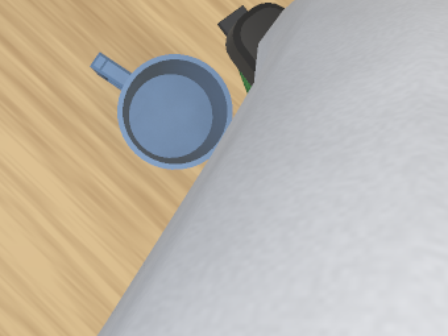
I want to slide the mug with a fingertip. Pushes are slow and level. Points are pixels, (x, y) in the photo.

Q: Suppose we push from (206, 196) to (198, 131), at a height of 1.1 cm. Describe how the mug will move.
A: It slides, and turns counterclockwise by about 30° (seen from above).
